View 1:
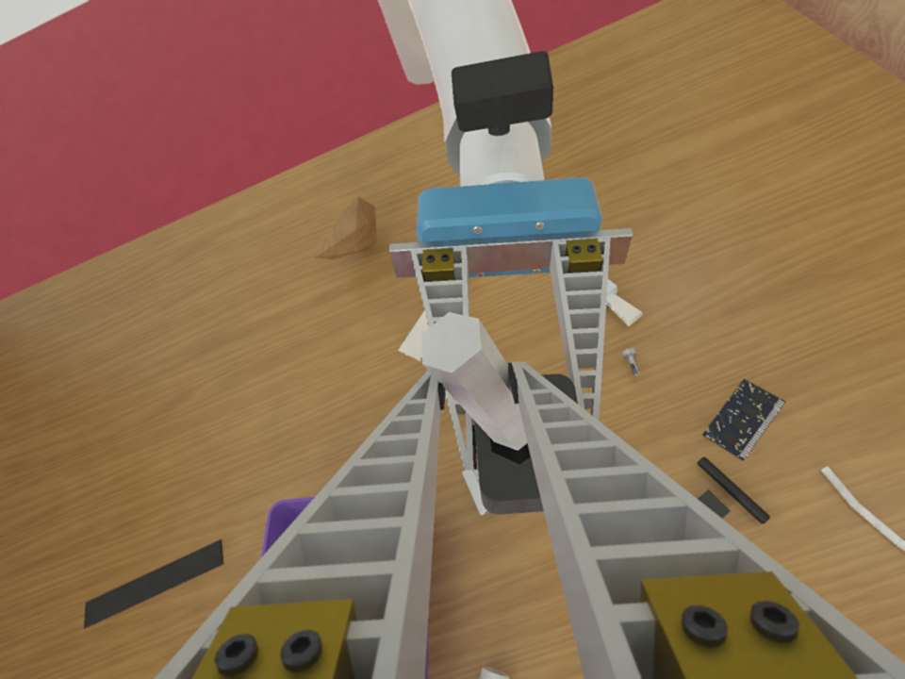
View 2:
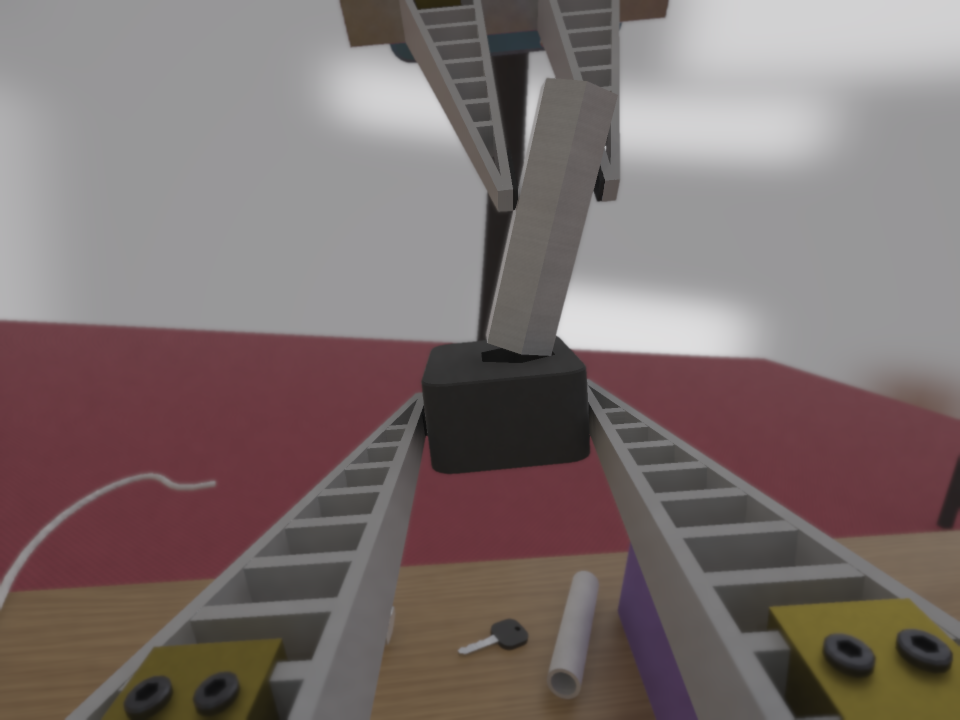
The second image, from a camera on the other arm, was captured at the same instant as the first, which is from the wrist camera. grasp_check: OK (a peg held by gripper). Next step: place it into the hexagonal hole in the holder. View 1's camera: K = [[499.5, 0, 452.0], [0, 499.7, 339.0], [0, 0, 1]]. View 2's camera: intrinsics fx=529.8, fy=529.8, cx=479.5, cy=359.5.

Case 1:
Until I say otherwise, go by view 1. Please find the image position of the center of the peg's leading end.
(514, 425)

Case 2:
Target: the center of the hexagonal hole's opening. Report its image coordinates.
(515, 435)

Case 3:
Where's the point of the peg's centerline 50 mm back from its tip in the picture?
(473, 370)

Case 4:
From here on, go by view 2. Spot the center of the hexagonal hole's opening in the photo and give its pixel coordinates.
(516, 353)

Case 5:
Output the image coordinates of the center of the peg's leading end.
(517, 344)

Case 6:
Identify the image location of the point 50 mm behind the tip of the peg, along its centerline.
(559, 169)

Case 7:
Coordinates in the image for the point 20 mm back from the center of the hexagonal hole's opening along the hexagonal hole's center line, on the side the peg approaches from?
(511, 287)

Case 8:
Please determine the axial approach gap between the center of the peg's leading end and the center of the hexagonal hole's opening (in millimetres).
3.3 mm

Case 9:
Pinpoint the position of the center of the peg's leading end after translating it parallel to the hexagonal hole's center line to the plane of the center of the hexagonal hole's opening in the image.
(518, 355)

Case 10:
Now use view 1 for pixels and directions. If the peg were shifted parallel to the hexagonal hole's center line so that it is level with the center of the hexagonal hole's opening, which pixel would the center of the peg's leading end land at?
(514, 427)

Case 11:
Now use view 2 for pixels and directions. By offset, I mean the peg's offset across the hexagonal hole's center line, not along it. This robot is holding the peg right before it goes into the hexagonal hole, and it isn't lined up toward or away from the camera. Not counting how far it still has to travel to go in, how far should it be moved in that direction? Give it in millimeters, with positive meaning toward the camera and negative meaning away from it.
-3.1 mm

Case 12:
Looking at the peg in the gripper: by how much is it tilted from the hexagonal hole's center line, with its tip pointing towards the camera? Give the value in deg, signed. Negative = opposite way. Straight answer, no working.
-0.8

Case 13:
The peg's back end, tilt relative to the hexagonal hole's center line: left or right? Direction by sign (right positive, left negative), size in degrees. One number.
+17.4

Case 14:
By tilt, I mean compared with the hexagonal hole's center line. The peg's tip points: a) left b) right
a

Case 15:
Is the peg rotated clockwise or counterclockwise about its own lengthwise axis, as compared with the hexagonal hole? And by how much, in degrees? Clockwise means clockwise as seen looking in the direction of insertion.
0.0 degrees

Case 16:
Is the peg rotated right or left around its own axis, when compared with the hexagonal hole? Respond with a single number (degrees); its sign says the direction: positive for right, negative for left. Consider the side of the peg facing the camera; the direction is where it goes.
0.0

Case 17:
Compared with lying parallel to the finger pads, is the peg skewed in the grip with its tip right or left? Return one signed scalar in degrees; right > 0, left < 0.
-17.3

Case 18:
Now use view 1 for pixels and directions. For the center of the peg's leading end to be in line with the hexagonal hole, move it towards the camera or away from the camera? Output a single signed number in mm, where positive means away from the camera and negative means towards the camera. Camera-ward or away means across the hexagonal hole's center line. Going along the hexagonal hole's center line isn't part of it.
-3.0
